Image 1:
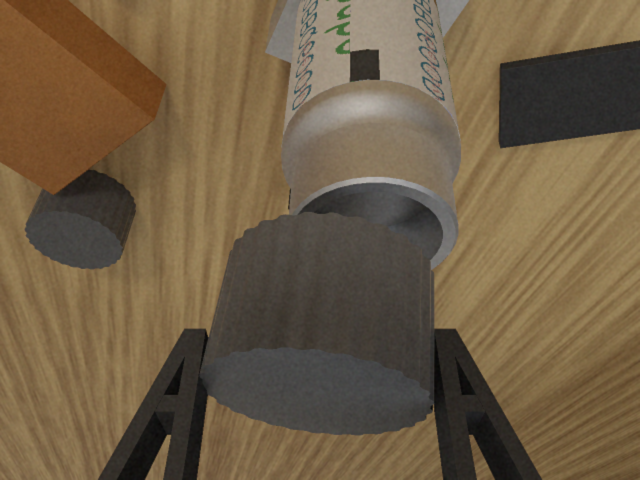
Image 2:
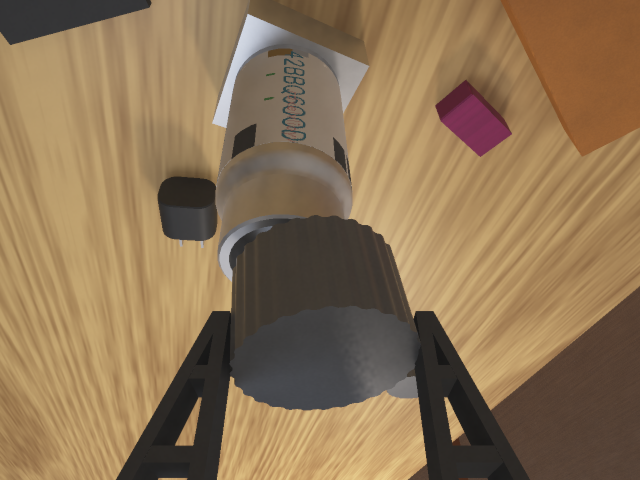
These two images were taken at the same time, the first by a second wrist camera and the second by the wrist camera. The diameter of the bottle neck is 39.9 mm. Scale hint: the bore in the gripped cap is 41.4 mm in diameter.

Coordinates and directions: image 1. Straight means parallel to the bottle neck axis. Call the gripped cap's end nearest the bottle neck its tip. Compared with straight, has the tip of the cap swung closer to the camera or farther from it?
closer

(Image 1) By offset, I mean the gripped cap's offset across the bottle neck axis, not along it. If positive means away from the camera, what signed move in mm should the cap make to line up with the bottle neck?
-2.9 mm

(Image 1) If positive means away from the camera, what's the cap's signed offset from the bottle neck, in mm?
+2.9 mm
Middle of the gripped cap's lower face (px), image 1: (330, 275)
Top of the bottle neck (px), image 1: (372, 239)
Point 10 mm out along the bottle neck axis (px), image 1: (372, 274)
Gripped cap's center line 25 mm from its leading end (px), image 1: (317, 378)
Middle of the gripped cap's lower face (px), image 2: (314, 276)
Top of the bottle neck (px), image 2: (283, 262)
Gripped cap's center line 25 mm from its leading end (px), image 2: (324, 350)
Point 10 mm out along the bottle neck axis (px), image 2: (282, 289)
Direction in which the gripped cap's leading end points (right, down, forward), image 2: [-0.11, -0.69, 0.71]
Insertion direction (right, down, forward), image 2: [-0.04, -0.74, 0.67]
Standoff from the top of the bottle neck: 8.2 mm
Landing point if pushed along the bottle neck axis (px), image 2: (314, 254)
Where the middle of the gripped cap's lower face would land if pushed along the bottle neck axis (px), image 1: (331, 247)
